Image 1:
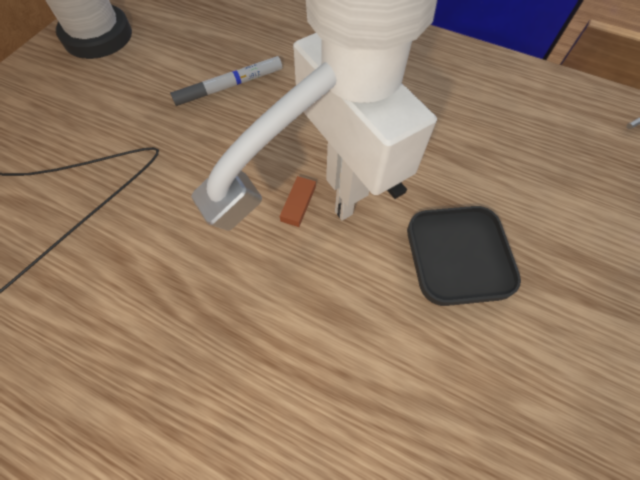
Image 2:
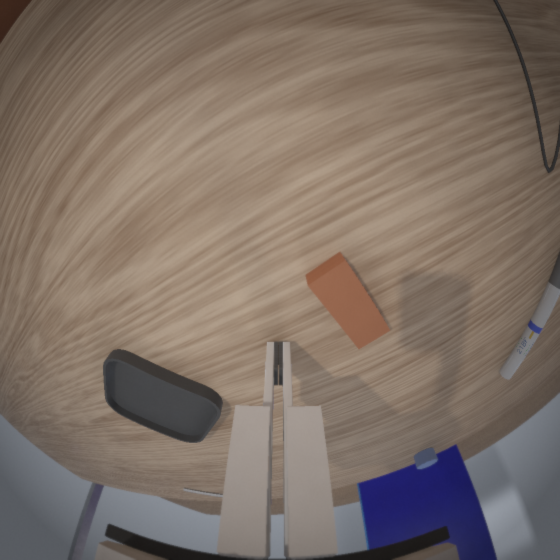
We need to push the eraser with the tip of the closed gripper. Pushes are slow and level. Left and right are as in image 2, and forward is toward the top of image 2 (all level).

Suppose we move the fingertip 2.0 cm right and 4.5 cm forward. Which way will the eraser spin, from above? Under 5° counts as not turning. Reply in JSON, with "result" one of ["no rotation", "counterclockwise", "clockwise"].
{"result": "clockwise"}
